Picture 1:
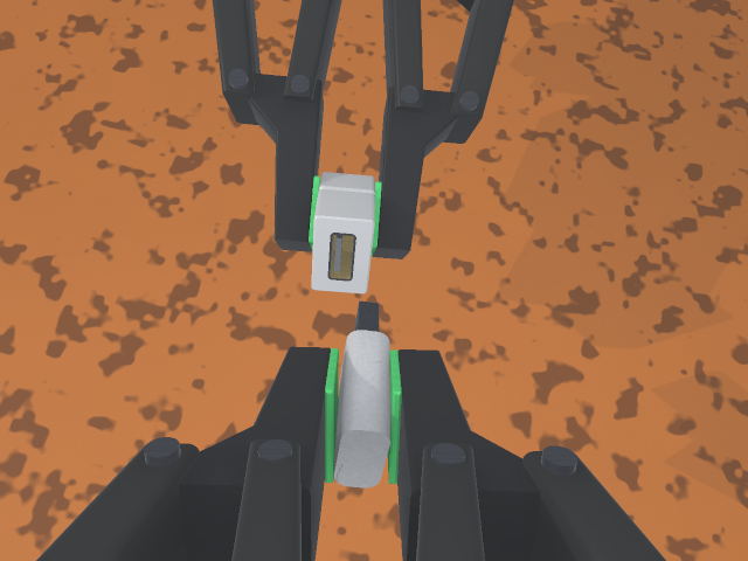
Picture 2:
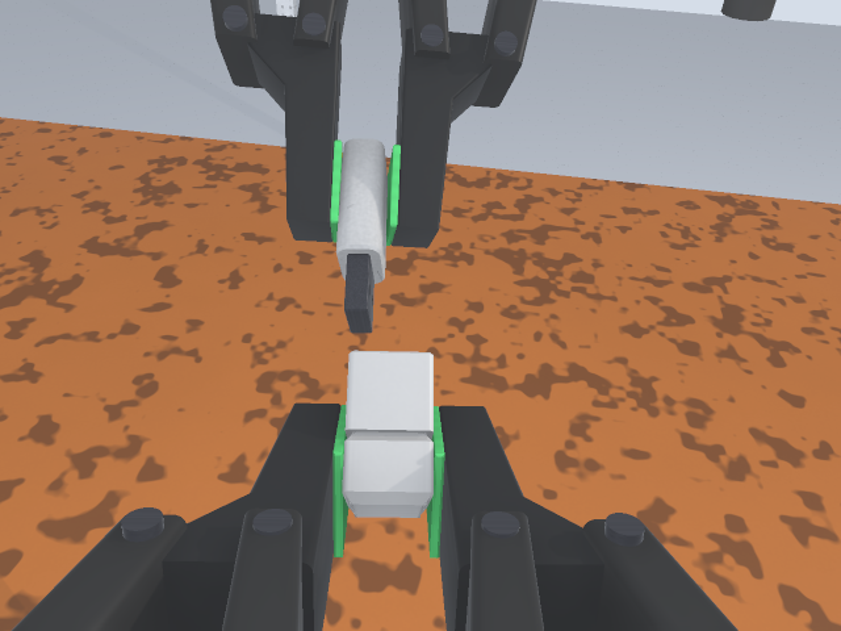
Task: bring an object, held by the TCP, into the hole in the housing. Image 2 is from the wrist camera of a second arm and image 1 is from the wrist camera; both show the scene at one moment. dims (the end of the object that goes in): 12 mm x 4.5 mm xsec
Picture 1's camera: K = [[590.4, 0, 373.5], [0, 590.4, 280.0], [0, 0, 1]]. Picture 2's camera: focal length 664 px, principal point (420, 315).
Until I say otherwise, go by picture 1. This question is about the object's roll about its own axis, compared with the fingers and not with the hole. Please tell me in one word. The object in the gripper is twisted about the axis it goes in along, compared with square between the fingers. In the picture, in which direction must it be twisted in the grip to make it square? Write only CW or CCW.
CCW
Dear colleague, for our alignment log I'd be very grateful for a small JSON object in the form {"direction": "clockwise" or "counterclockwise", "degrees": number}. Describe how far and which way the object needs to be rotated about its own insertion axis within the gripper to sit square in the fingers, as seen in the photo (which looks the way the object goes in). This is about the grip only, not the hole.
{"direction": "counterclockwise", "degrees": 7}
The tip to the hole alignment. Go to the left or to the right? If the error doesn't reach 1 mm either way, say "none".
Left
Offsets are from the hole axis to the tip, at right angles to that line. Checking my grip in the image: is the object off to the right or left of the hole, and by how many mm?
Right, 6.3 mm
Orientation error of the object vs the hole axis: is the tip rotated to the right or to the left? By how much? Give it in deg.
0 degrees
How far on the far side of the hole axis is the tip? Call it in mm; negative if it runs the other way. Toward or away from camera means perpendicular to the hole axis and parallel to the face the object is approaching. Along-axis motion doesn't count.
8.7
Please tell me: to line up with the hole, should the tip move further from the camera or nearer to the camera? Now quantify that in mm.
Nearer, 8.7 mm
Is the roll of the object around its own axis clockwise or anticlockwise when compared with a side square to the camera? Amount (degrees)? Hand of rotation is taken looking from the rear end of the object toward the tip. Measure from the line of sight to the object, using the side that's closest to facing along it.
Clockwise, 7 degrees
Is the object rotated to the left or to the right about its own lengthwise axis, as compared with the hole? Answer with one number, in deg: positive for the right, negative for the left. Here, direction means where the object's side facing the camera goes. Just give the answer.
3
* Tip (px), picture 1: (365, 321)
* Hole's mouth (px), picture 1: (341, 257)
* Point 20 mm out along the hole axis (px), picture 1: (337, 311)
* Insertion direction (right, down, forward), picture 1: [0.00, -0.59, 0.80]
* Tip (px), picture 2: (358, 322)
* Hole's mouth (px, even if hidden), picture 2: (391, 370)
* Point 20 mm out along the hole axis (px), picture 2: (393, 269)
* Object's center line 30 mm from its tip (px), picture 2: (364, 191)
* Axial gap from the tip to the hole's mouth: 12.6 mm
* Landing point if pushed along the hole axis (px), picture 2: (355, 384)
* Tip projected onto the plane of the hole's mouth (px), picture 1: (366, 288)
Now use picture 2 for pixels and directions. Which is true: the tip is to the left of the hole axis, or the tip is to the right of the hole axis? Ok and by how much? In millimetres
Left, 6.3 mm
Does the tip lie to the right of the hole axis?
No
